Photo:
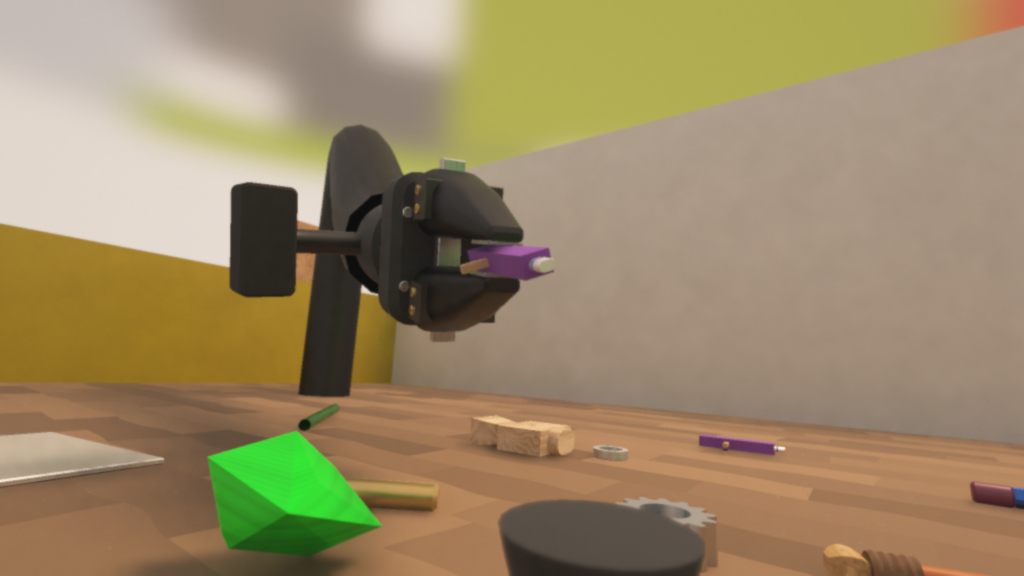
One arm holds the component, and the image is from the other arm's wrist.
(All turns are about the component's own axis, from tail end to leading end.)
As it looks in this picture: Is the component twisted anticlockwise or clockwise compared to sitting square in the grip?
anticlockwise
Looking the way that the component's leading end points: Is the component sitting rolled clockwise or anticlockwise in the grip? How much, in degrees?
clockwise, 18.2°
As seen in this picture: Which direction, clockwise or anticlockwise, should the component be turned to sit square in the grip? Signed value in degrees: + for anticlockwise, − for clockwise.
-18.2
